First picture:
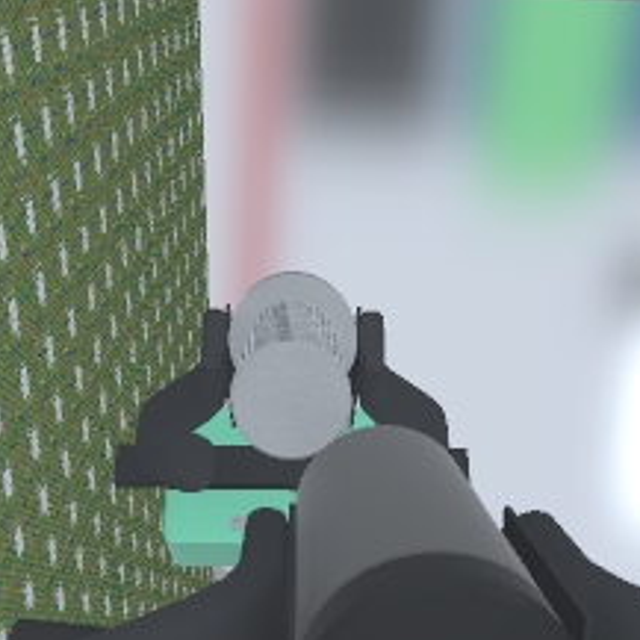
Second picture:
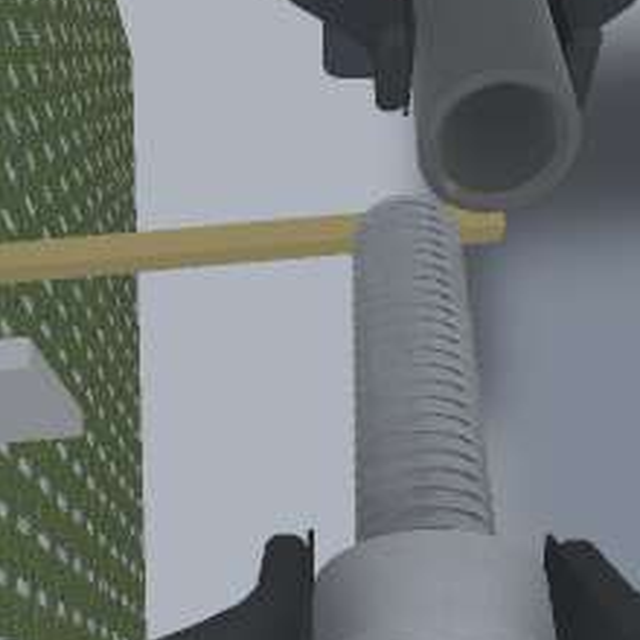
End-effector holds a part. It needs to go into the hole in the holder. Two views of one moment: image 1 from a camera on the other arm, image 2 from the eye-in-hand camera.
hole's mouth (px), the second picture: (498, 146)
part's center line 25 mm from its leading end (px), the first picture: (292, 374)
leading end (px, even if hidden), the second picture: (405, 236)
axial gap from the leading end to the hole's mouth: 4 mm
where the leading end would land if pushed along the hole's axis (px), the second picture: (404, 224)
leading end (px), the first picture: (291, 401)
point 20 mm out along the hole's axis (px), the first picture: (371, 474)
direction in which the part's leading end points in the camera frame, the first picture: [0.00, 0.26, -0.97]
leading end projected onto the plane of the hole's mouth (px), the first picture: (291, 406)
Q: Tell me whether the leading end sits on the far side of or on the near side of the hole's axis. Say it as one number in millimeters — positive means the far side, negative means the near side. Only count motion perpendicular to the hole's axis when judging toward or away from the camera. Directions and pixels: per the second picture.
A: 13
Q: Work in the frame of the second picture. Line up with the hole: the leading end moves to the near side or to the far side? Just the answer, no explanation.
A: near side
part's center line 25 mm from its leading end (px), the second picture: (411, 332)
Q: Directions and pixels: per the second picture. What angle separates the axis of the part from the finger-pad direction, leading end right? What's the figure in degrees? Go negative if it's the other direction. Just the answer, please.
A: 0
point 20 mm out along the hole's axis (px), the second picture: (511, 219)
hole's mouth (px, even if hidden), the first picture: (381, 509)
